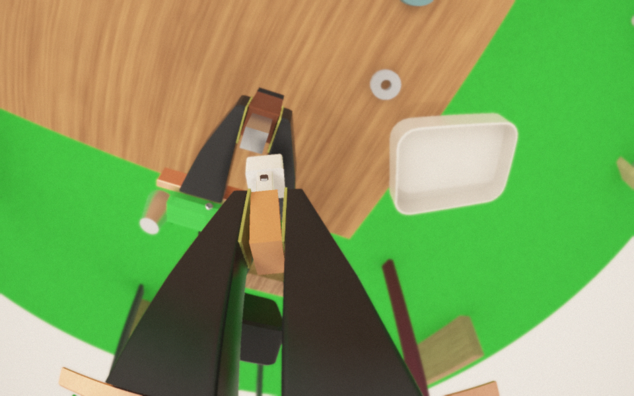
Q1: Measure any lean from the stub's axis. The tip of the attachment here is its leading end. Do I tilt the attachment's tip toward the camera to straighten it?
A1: No.
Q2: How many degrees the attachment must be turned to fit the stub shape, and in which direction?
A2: 22° clockwise
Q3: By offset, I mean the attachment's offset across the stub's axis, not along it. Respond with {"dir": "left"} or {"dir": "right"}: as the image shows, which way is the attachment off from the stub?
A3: {"dir": "right"}
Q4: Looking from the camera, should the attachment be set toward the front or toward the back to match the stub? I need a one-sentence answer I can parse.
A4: It should be set toward the front.
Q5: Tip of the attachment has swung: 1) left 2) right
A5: 1
